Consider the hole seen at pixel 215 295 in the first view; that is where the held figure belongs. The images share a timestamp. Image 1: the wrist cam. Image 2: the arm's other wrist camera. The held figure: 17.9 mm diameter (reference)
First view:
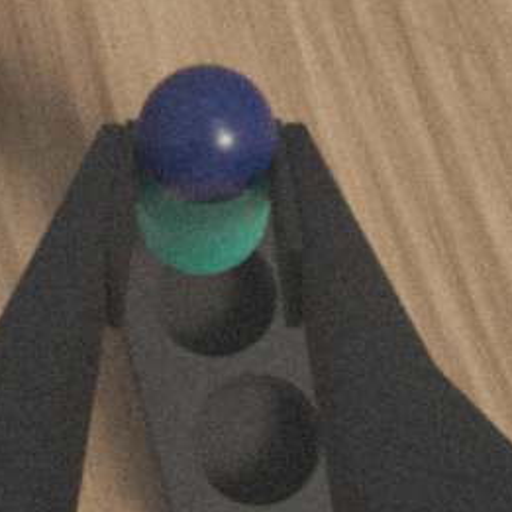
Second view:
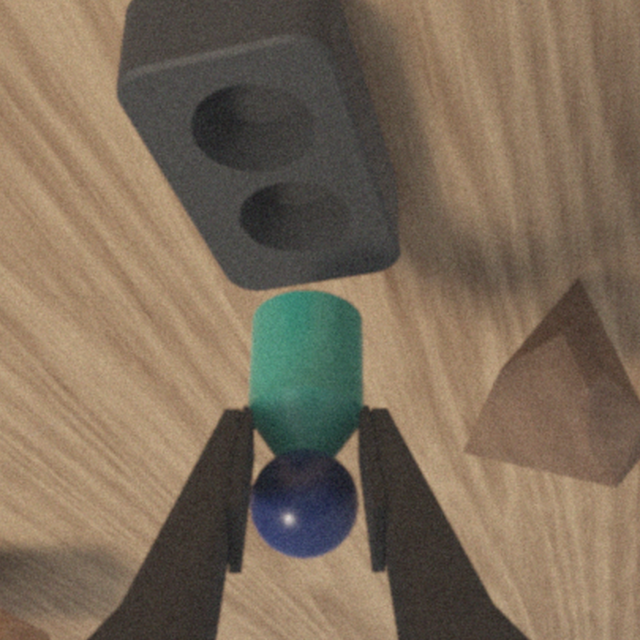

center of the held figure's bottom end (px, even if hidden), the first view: (201, 210)
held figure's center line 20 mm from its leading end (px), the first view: (204, 166)
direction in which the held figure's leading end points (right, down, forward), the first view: [-0.02, 0.35, 0.94]
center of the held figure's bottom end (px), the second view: (307, 320)
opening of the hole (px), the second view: (295, 218)
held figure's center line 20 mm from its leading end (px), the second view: (305, 428)
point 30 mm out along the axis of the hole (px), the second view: (293, 380)
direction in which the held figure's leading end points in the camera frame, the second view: [0.01, -0.86, 0.51]
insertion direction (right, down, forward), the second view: [0.00, -0.88, 0.48]
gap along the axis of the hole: 14 mm
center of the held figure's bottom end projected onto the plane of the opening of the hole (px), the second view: (307, 249)
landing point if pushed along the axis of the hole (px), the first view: (201, 240)
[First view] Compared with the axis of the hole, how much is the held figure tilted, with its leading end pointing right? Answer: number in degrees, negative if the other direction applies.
-1
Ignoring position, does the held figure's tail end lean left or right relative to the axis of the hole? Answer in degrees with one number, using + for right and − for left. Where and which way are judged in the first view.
1
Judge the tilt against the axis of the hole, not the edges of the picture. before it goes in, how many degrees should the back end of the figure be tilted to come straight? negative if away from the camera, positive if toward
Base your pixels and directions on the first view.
-2°
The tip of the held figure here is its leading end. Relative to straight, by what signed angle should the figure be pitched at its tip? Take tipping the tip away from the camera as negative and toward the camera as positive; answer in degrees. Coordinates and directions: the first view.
+2°
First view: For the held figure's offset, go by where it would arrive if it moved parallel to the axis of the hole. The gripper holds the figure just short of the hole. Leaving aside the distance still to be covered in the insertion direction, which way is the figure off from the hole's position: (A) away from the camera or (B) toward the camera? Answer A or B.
A
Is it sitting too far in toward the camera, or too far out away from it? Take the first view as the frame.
Too far out away from it
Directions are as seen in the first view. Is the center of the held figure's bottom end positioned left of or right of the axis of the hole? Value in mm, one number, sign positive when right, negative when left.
-2
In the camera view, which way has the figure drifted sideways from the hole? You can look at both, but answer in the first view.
To the left
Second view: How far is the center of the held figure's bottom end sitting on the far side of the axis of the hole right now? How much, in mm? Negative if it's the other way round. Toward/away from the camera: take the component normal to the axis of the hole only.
8
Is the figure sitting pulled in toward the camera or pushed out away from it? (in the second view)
Pushed out away from the camera, 8 mm.
